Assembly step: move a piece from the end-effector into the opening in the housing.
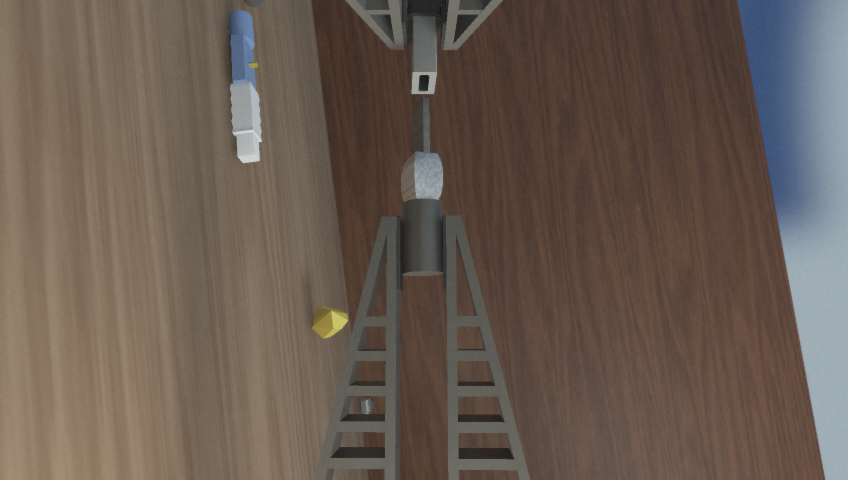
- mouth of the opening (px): [423, 83]
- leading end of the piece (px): [420, 104]
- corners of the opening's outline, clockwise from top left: [420, 75], [428, 75], [427, 91], [418, 90]
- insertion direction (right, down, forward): [-0.01, -0.99, 0.16]
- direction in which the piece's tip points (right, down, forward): [-0.02, -0.99, 0.17]
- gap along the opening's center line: 8 mm
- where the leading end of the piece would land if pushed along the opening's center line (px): [419, 78]
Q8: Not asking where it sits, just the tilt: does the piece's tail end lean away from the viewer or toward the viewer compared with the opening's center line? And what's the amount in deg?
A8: 1° toward
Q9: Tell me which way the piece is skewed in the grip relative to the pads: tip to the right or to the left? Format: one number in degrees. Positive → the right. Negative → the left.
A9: -1
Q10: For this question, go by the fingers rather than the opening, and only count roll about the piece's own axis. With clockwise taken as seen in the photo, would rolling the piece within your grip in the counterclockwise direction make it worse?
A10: No
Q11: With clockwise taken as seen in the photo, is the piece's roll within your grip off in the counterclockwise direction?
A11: No
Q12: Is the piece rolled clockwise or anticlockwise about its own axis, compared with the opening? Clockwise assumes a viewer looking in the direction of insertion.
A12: clockwise
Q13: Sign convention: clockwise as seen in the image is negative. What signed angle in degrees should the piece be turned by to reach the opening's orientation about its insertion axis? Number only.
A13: 17
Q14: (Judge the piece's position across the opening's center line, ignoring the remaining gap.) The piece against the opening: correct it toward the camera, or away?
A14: away
